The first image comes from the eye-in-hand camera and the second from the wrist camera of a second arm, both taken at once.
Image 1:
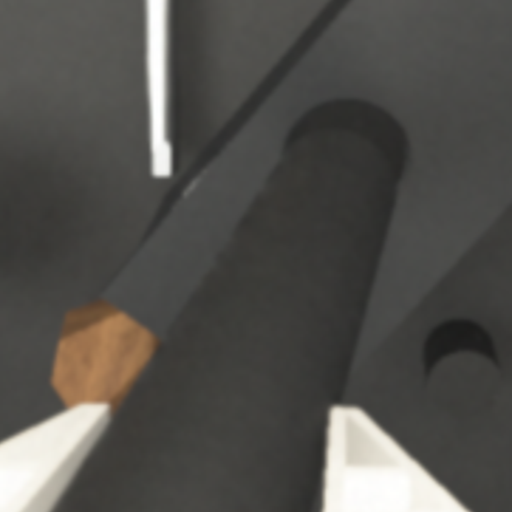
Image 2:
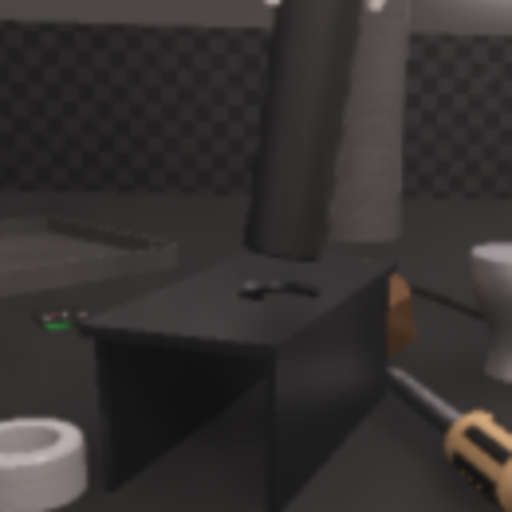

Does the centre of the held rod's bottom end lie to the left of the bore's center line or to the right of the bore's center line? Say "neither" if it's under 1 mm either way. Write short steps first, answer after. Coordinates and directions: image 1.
Leading end at (336, 185), bore at (347, 160)
Gap along the axis ≈ 12.1 mm
Pushed straight in, it lands at (338, 163)
Its miss has a component of 8.9 px to the left
Scale that way ≈ 4.46 px/mm
Offset = 8.9 / 4.46 = 2.0 mm
Answer: Left
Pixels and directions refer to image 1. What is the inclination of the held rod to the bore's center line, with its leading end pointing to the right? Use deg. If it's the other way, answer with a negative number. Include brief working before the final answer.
Leading end at (336, 185)
50 mm back along its center line: (278, 314)
If it were straight, that would be at (328, 317)
The difference has a component of 50.0 px to the left
At about 6.46 px/mm, that's 50.0 / 6.46 = 7.7 mm
Its back end leans asin(7.7 / 50) = 9° that way, so its leading end points to the right
Answer: 9
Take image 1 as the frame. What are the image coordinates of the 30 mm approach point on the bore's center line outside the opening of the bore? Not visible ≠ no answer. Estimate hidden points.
(344, 221)
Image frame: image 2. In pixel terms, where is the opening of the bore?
(278, 291)
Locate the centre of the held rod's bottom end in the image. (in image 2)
(283, 253)
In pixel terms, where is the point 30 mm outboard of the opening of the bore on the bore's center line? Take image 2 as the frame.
(277, 197)
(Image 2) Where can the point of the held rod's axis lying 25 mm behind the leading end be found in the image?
(294, 174)
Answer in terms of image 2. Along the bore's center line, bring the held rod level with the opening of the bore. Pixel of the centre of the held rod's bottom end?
(283, 290)
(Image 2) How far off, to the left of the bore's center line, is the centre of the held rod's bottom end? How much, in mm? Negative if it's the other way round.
-1.8
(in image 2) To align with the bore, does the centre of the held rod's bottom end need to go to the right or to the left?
Left
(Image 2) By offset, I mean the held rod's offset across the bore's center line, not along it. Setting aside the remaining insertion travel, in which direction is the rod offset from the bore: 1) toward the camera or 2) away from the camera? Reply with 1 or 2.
2
